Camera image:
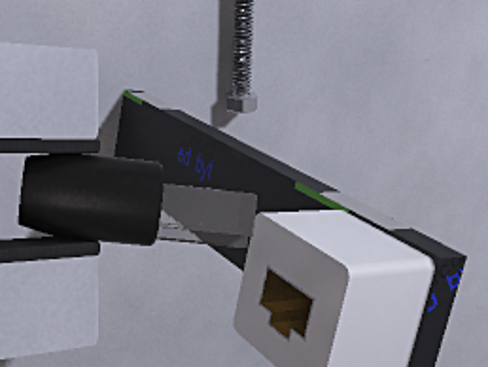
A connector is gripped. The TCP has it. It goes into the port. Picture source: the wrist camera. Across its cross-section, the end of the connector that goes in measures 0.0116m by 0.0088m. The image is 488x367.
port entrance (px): [285, 301]
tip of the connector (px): [247, 213]
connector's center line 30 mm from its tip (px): [63, 194]
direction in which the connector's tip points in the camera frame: [0.99, 0.11, 0.07]
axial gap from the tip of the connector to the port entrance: 0.0097 m
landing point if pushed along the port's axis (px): [293, 211]
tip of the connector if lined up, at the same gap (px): [239, 307]

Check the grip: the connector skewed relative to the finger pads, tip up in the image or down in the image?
down

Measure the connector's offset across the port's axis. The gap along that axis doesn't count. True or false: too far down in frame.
False

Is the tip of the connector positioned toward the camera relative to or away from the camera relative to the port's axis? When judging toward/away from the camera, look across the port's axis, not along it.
toward

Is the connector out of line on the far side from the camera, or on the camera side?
On the camera side, 4.6 mm.

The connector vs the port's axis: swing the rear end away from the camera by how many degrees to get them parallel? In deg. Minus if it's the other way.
-23

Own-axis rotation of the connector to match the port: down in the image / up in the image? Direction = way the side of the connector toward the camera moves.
down

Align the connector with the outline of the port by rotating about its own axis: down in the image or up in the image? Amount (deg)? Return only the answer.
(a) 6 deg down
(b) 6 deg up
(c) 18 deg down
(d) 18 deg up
c

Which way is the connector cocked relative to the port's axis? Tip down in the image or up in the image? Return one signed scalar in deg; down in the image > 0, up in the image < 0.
10

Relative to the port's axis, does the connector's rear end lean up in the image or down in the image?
up
